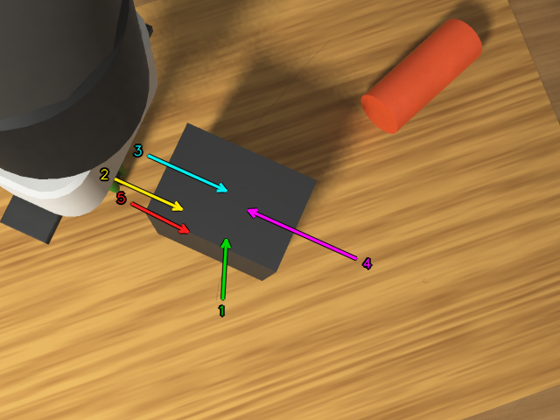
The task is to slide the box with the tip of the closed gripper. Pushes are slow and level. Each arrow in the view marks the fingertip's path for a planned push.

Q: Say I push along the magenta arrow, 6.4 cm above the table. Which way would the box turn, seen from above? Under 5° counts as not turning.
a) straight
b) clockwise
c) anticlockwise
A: a
